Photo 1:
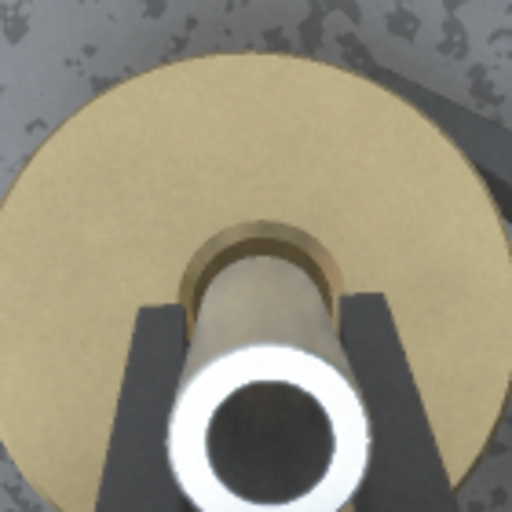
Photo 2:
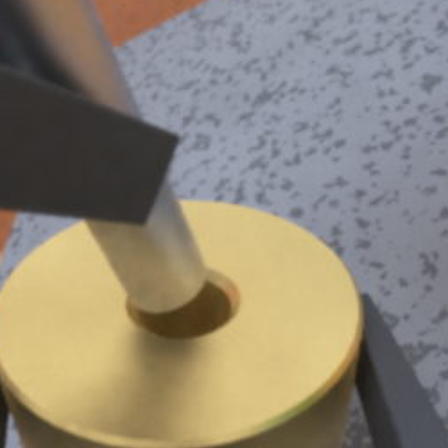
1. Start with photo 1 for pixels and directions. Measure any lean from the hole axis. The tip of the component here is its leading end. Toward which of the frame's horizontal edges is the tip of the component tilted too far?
Toward the top edge
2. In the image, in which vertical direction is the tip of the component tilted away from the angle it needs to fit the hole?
Up
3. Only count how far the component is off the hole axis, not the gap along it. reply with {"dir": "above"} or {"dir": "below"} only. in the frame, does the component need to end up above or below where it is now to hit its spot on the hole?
{"dir": "above"}
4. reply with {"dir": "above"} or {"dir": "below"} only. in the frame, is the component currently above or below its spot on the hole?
{"dir": "below"}
